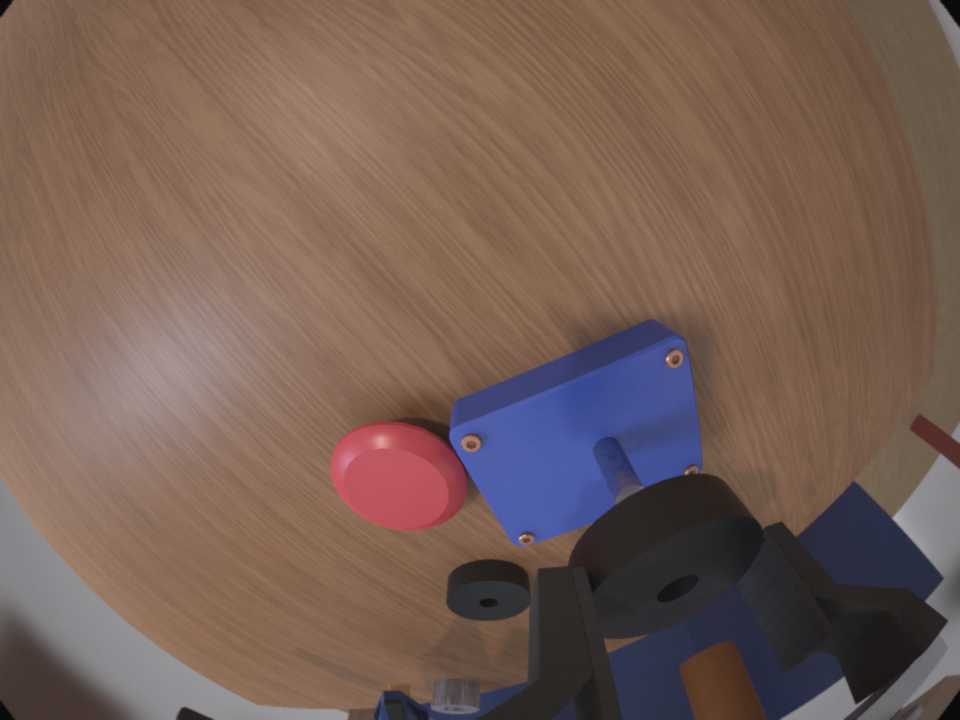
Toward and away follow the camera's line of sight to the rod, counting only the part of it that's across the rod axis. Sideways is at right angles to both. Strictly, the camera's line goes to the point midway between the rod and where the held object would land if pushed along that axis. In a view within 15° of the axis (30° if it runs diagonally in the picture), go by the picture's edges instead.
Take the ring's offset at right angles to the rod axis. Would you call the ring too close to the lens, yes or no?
Yes
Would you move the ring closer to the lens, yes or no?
No
